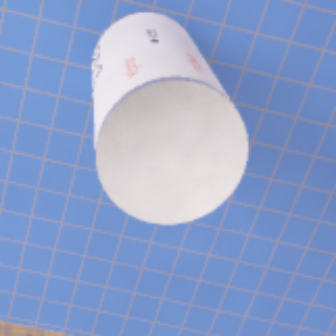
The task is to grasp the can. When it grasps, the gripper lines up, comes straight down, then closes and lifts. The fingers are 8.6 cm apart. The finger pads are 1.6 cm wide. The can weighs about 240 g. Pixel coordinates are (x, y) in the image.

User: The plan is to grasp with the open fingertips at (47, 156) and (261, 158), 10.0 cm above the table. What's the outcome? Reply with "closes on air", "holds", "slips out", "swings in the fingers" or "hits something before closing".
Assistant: holds
